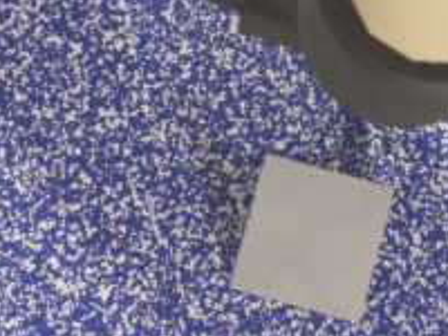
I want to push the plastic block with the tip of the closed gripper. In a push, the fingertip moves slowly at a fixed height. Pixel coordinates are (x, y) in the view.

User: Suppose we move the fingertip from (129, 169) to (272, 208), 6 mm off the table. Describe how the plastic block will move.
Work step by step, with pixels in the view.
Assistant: In the view, it goes mostly right.
The center of mass is at (308, 240). Projected to the push's height, it's at (304, 242).
The push's line passes above the center of mass.
Pushing right, above the center of mass, turns it clockwise.
Answer: It slides, and turns clockwise by about 20° (seen from above).
